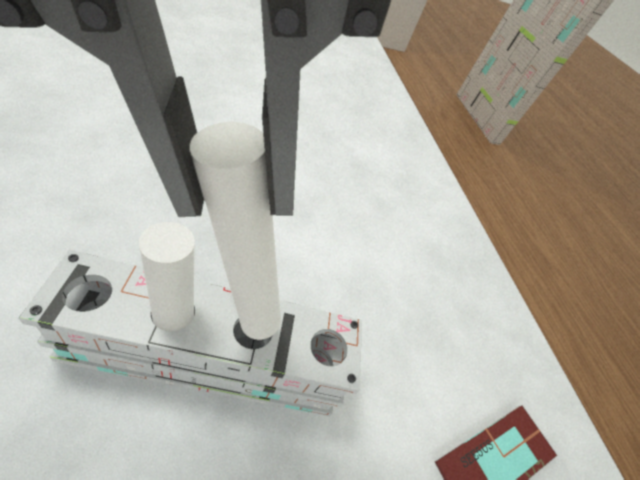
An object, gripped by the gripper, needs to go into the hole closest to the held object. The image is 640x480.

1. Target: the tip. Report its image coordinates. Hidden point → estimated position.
[261, 321]
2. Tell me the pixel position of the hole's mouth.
[253, 329]
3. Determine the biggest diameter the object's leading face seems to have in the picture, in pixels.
37 px
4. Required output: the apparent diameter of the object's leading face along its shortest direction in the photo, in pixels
32 px
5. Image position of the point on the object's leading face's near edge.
[256, 337]
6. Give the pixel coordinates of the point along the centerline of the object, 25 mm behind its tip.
[257, 298]
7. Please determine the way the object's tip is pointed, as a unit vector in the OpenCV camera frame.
[-0.05, 0.62, 0.79]
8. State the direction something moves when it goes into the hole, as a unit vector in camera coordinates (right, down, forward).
[-0.27, 0.61, 0.74]
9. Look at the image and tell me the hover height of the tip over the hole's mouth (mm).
14.1 mm
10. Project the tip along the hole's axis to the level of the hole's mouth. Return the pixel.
[257, 331]
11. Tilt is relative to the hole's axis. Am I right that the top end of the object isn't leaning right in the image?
Yes
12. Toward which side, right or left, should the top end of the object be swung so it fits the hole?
right
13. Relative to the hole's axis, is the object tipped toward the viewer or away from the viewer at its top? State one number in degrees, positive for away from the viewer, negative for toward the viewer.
-4
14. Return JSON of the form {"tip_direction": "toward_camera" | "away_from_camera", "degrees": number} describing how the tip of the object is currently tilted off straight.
{"tip_direction": "away_from_camera", "degrees": 4}
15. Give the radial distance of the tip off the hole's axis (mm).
2.6 mm
